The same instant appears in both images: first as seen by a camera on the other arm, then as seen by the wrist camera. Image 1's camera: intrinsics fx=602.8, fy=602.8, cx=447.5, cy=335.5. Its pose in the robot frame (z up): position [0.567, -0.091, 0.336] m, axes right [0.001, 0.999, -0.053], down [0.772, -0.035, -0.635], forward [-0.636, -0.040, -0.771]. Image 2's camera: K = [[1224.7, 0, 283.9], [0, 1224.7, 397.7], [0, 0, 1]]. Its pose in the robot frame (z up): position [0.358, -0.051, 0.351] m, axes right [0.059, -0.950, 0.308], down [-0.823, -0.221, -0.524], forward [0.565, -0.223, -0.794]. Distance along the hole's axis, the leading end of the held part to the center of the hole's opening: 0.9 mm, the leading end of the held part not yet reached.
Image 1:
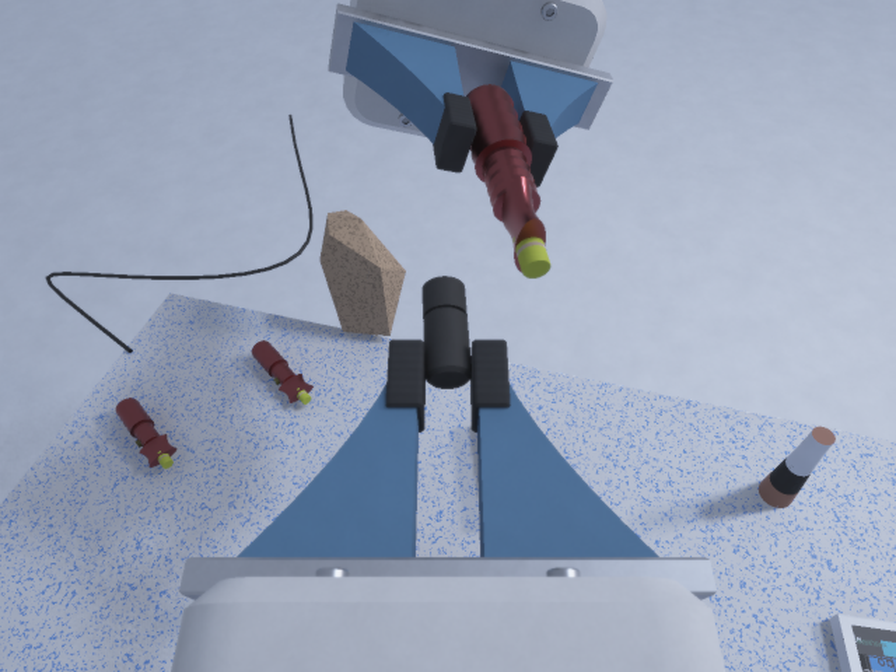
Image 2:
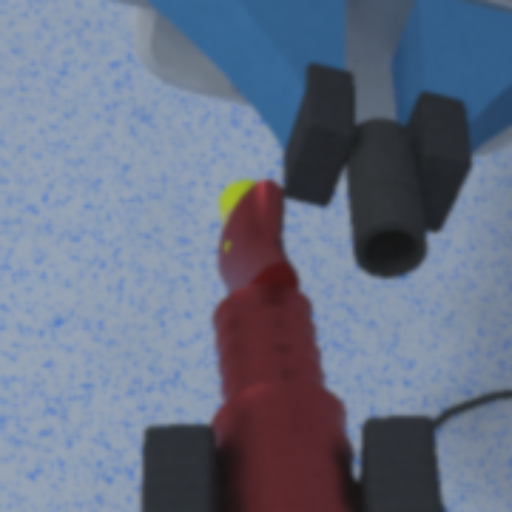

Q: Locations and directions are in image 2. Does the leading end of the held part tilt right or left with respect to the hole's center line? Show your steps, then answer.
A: Leading end at [245, 198]
30 mm back along its center line: [272, 379]
If it were straight, that would be at [246, 370]
The difference has a component of 23.8 px right
At about 8.88 px/mm, that's 23.8 / 8.88 = 2.7 mm
Its rear end leans asin(2.7 / 30) = 5° that way, so its leading end points left
Answer: Left
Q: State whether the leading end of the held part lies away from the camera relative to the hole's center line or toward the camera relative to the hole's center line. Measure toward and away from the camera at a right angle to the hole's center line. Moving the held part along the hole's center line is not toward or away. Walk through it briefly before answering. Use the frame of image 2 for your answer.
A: Image 2: leading end at [245, 198], hole at [390, 251]
Image 1: leading end at [536, 269], hole at [443, 289]
Let g be the gap along the axis, d the offset away from image 2's camera, and s the offset to the right in image 2
s ≈ -18.6 mm
In image 2 it looks -9.2 mm out along the axis: 0.67 g + 0.74 d + 0.06 s = -9.2
In image 1 it looks 3.2 mm out along the axis: 0.81 g - 0.55 d + 0.21 s = 3.2
Solving: g = 0.8 mm, d = -11.7 mm
Answer: Toward
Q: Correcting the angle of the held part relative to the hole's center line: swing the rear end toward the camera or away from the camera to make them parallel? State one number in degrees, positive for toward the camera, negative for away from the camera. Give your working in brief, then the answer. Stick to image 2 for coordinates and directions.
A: If it were straight, the held part would be seen about 39° from end-on
It's seen about 43° from end-on
Its rear end leans 43 - 39 = 4° away from the camera, so its leading end points toward the camera
Answer: 4
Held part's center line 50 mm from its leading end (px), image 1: [492, 130]
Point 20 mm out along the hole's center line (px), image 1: [439, 224]
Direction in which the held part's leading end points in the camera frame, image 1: [0.16, 0.82, -0.54]
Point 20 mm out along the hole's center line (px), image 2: [404, 358]
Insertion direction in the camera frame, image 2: [-0.03, -0.75, 0.66]
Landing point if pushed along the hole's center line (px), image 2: [245, 193]
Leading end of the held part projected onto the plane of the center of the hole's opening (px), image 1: [537, 272]
